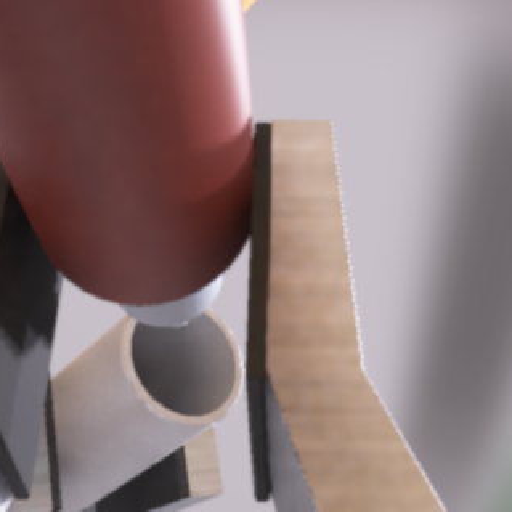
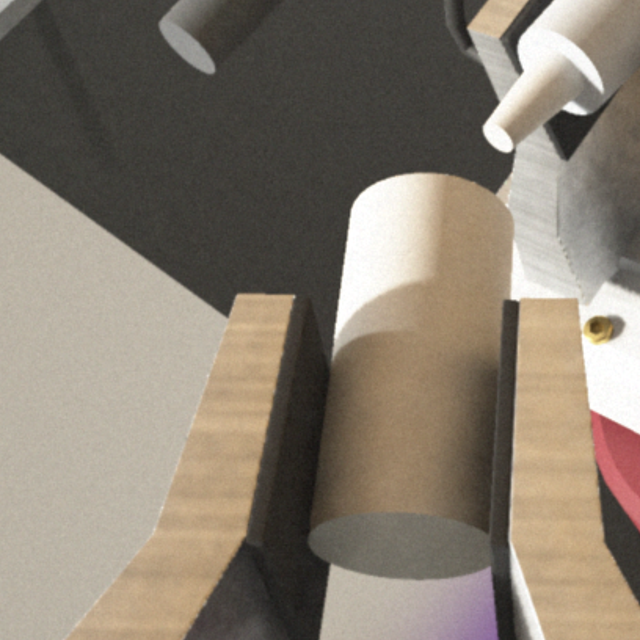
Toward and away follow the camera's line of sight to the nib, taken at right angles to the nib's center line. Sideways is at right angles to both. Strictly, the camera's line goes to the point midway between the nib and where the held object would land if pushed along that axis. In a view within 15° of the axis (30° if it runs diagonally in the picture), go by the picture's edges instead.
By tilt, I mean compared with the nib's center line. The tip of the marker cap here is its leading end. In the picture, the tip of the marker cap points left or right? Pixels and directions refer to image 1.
right

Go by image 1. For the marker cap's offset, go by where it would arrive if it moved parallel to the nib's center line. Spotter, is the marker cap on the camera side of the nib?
Yes

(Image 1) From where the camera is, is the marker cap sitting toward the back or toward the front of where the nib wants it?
front

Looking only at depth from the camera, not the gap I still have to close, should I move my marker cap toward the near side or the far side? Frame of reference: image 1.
Toward the far side.
